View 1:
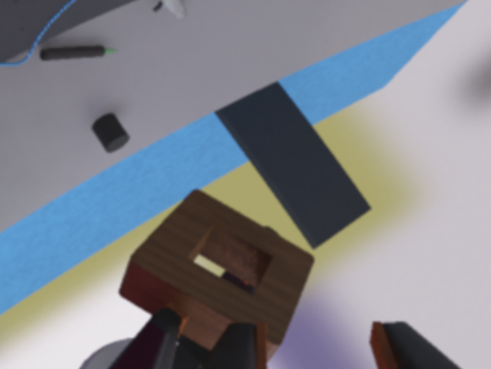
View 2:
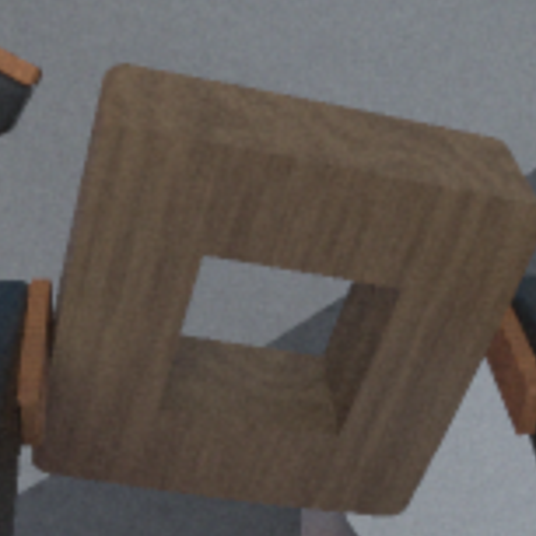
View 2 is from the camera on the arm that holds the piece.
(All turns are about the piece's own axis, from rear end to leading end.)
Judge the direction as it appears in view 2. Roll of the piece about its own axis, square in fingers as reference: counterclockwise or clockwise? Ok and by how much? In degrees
12° clockwise
